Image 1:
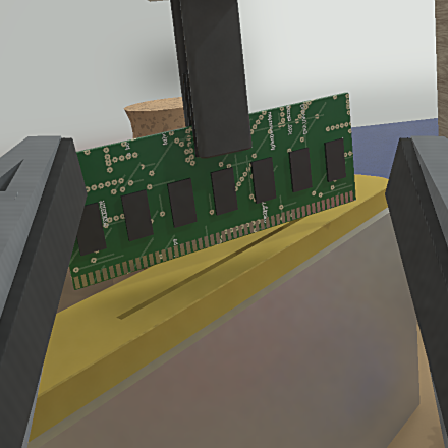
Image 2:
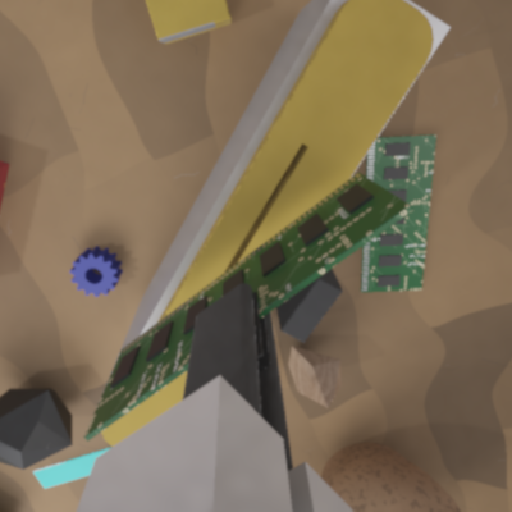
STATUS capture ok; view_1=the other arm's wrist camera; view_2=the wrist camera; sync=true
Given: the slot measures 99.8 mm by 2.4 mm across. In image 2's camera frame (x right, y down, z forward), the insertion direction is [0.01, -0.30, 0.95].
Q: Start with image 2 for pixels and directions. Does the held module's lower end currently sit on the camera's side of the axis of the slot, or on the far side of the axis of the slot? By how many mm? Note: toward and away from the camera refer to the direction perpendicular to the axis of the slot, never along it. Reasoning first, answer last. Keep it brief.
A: Image 2: leading end at (234, 267), slot at (228, 271)
Image 1: leading end at (230, 239), slot at (241, 250)
Let g be the gap along the axis, d the offset away from image 2's camera, and s the offset to the right in image 2
s ≈ 2.1 mm
In image 2 it looks -1.5 mm out along the axis: 0.45 g + 0.89 d - 0.01 s = -1.5
In image 1 it looks 3.7 mm out along the axis: 0.92 g + 0.37 d + 0.1 s = 3.7
Solving: g = 5.6 mm, d = -4.5 mm
=> 4.5 mm to the camera's side
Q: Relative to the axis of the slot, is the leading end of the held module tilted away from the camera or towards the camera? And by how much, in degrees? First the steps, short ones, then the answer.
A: If it were straight, the held module would be seen about 26° from end-on
It's seen about 24° from end-on
Its rear end leans 26 - 24 = 2° towards the camera, so its leading end points away from the camera
=> 2 degrees away
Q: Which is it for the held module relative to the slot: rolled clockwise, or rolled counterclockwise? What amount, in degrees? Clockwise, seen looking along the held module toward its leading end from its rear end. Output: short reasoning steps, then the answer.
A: Across its leading end, its midline runs from (129, 345) to (353, 179)
Matched to the slot, that would run from (170, 374) to (310, 141)
So it's rolled about 22° clockwise
=> 22 degrees clockwise
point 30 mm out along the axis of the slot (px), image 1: (232, 161)
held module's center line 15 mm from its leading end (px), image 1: (224, 195)
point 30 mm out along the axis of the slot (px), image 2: (226, 321)
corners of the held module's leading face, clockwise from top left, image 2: (127, 344), (351, 177), (354, 181), (130, 347)
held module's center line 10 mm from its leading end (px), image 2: (234, 280)
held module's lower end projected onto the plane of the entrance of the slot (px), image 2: (234, 259)
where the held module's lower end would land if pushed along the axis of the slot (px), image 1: (232, 256)
